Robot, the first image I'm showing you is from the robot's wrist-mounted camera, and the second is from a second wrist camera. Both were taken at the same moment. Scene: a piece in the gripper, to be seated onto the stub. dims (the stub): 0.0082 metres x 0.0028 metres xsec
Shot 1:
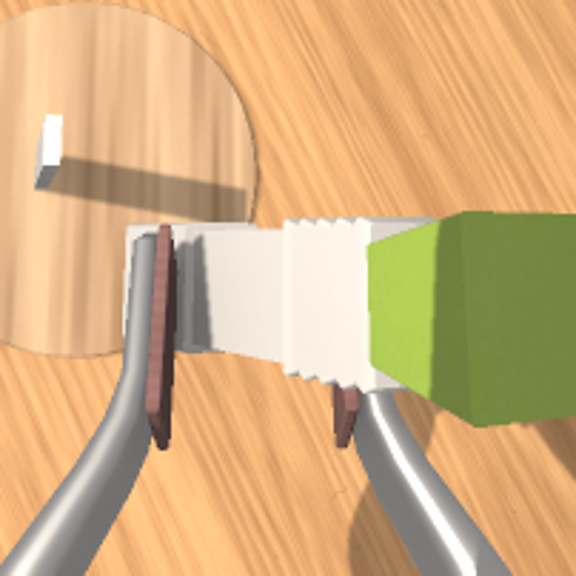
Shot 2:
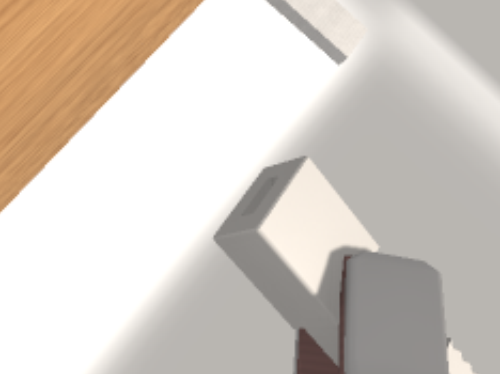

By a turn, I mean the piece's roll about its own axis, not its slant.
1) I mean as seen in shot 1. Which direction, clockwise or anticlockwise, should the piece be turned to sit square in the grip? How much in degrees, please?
0°
